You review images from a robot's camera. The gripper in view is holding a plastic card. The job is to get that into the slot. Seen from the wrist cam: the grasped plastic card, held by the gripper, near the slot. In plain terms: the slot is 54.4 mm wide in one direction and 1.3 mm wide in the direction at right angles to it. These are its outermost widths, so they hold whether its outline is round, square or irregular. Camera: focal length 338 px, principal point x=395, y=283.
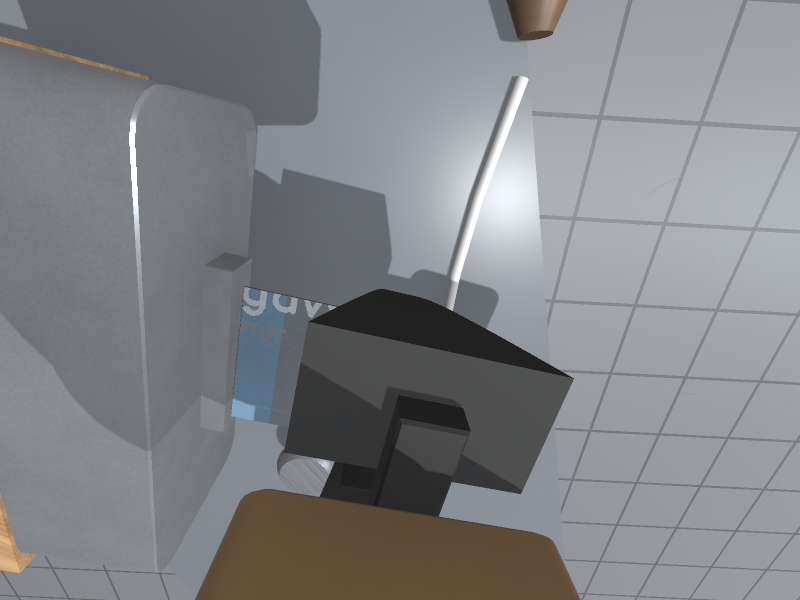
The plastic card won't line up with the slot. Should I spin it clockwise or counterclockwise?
Spin it 5.3° counterclockwise.

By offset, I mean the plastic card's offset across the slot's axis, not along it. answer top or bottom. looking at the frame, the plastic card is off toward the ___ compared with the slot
bottom
